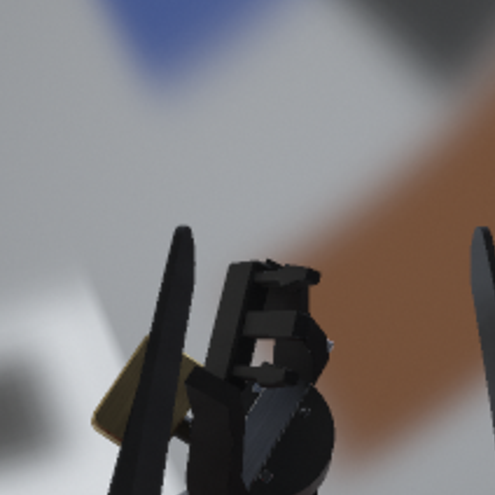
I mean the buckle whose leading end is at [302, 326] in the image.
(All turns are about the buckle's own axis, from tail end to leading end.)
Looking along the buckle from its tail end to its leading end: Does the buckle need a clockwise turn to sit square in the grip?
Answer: no
